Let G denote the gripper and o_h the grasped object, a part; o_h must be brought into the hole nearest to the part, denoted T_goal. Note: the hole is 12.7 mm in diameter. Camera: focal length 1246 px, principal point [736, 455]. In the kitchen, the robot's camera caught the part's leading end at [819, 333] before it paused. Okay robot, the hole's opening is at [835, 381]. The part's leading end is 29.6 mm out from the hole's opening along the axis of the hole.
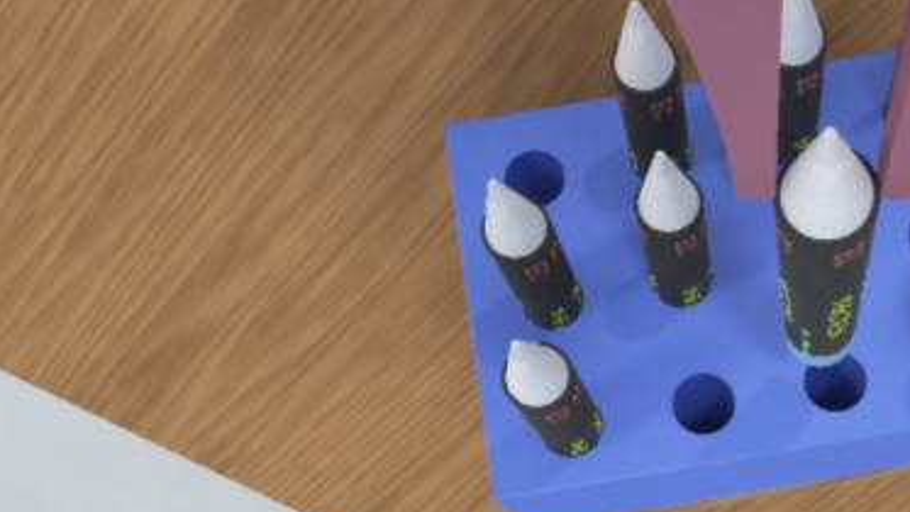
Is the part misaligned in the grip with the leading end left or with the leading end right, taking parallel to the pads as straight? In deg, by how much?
Right, 2.2°
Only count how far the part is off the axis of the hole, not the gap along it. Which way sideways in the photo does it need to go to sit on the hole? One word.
right
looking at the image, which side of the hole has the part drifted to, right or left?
left
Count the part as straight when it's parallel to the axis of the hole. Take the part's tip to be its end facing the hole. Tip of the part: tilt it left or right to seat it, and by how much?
Left by 2.3°
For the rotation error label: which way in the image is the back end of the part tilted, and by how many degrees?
Left, 2.3°
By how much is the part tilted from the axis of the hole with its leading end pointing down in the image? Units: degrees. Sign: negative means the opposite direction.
-5.4
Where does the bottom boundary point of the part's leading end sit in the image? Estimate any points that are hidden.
[820, 361]
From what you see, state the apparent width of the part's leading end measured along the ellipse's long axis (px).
57 px
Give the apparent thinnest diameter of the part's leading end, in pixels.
56 px
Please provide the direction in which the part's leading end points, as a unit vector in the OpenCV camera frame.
[0.06, 0.10, 0.99]
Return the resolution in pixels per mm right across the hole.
5.1
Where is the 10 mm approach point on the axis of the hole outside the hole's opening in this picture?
[838, 368]
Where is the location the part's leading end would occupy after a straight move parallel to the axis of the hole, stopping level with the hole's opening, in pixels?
[812, 376]
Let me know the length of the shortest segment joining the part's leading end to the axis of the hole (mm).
4.6 mm
